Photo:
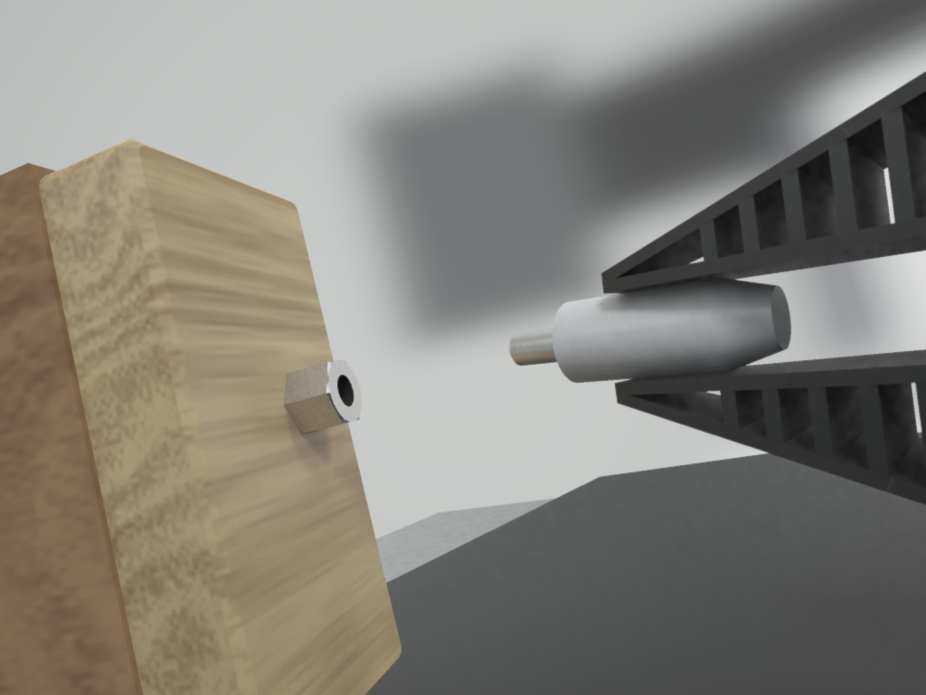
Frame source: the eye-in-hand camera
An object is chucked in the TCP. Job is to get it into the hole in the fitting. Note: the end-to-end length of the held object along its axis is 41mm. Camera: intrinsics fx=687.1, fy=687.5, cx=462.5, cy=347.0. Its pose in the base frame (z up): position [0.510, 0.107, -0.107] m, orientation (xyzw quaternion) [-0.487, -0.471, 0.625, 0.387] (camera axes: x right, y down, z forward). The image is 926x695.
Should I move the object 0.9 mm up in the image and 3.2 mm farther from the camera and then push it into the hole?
Not yet. Tilt the object's back end 7° up in the image and 23° farther from the camera, pivoting on its leading end. Then make that move, and guide it straight in.

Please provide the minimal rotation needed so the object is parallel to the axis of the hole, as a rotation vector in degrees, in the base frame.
[8, -1, 23]

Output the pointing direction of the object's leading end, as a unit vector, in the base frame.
[-0.45, -0.88, 0.14]

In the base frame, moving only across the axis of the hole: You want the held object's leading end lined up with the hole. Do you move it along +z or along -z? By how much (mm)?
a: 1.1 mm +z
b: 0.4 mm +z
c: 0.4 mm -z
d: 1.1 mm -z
a
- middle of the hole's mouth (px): x=345, y=390
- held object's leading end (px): x=515, y=349
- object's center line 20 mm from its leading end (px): x=629, y=335
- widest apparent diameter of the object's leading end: 24 px
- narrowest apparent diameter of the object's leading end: 14 px
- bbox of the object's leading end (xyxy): [508, 337, 522, 361]
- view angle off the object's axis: 55°
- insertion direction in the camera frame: [-0.92, 0.26, 0.29]
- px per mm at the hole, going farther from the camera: 2.6
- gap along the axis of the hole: 32.9 mm
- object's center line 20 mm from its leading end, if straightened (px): x=638, y=315
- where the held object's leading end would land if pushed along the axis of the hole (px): x=338, y=397
